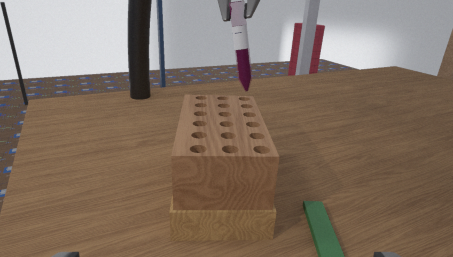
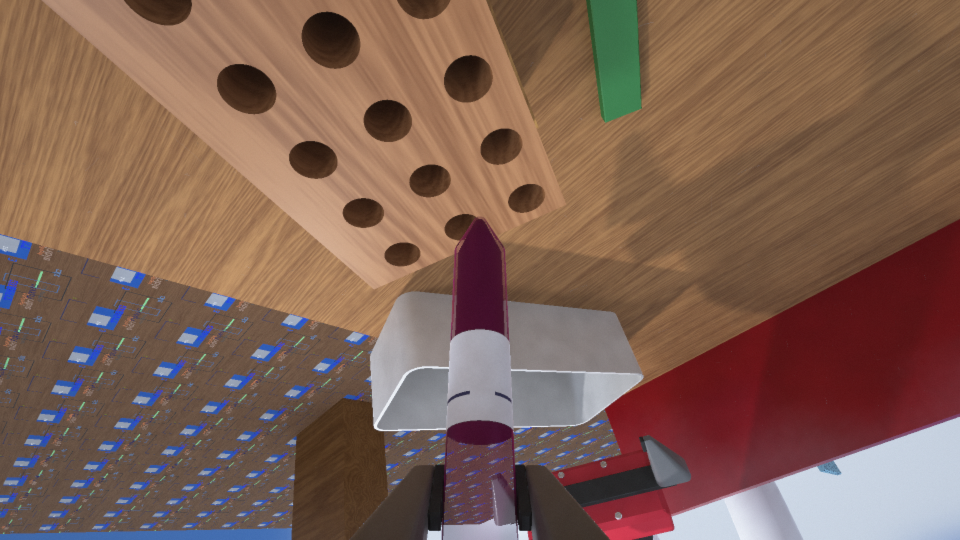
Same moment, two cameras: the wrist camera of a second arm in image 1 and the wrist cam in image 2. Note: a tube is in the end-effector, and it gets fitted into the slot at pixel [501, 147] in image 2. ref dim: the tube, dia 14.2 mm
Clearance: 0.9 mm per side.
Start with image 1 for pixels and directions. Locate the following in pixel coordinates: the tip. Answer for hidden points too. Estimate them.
(246, 90)

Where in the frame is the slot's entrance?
(256, 135)

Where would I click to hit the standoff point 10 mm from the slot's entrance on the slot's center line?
(257, 127)

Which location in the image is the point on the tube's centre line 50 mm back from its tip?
(241, 40)

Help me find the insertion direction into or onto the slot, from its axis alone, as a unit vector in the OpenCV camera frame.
[-0.04, 0.91, 0.41]

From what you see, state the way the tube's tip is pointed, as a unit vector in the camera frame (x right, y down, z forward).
[0.13, 0.93, 0.34]

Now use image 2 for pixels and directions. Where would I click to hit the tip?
(479, 220)

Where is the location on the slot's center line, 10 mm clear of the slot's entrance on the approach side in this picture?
(507, 163)

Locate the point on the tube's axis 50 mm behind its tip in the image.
(479, 374)

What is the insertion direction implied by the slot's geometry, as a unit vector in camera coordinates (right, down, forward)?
[-0.19, -0.77, 0.61]

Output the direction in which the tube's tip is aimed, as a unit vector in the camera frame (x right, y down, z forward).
[0.00, -0.78, 0.63]

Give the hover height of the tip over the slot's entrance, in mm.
44 mm

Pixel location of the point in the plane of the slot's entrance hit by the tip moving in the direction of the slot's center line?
(456, 134)

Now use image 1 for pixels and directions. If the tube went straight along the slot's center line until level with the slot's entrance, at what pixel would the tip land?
(243, 130)

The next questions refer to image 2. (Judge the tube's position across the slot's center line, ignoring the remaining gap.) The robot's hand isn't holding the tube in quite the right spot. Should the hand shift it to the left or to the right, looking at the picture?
It should shift it to the right.

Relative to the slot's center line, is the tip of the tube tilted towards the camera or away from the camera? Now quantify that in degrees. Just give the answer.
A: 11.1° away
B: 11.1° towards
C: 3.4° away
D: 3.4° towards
C

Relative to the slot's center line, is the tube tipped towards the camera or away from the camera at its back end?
Towards

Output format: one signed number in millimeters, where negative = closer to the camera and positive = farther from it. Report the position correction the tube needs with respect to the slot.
12

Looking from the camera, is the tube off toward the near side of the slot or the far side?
Near side

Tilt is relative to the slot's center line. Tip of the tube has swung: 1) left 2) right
2

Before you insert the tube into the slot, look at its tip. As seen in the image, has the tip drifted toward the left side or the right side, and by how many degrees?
The right side, 10.5 degrees
